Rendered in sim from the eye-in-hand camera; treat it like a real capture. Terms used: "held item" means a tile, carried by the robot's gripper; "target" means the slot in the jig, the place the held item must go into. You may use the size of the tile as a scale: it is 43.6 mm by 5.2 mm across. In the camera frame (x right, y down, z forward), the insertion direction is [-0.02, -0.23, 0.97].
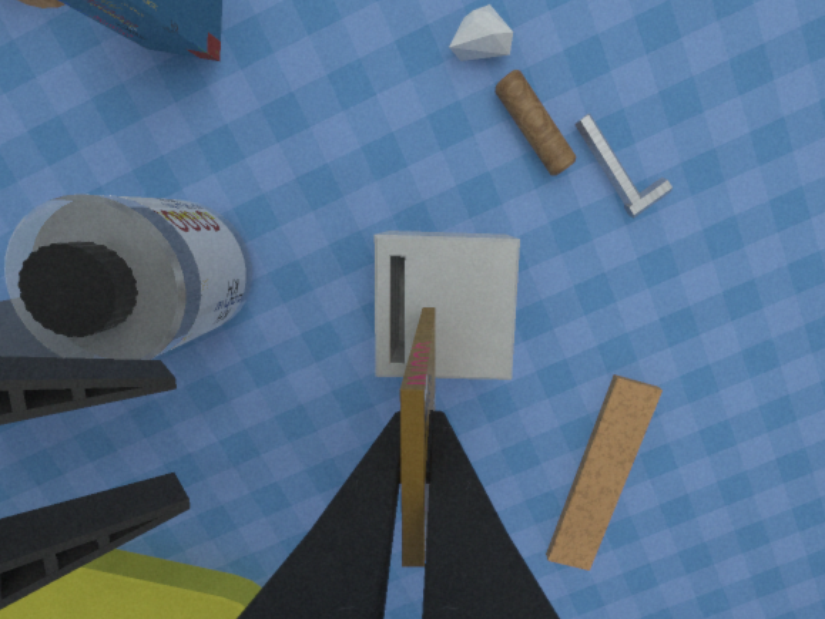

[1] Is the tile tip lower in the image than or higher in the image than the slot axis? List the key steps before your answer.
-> Tip at (429, 359), slot at (397, 311)
Gap along the axis ≈ 2.7 mm
Pushed straight in, it lands at (429, 357)
Its miss has a component of 46.4 px toward the bottom of the picture
Scale that way ≈ 2.36 px/mm
Offset = 46.4 / 2.36 = 19.7 mm
Answer: Lower
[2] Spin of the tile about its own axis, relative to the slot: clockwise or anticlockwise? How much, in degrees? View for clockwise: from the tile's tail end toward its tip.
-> 1° anticlockwise
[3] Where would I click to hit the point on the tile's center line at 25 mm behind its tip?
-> (426, 379)
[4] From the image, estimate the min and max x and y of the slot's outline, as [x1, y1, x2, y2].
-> [390, 256, 404, 363]
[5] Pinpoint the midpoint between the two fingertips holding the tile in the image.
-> (420, 415)
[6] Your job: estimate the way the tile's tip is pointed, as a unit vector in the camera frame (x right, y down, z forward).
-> [-0.02, -0.23, 0.97]
